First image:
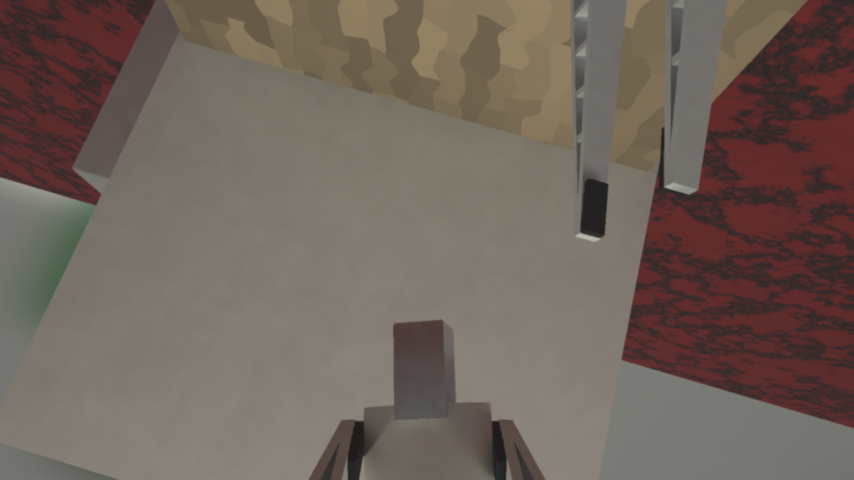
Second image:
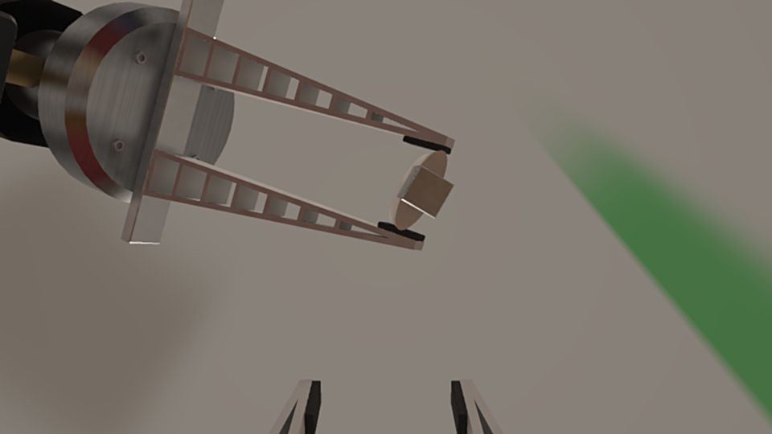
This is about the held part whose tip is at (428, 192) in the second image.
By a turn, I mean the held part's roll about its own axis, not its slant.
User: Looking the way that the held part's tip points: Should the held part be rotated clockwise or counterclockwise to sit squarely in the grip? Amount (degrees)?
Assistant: Clockwise, 14°
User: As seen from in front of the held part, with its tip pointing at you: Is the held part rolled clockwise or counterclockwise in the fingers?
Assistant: Clockwise
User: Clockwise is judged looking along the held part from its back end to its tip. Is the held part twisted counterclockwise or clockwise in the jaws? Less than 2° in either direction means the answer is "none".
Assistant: Counterclockwise
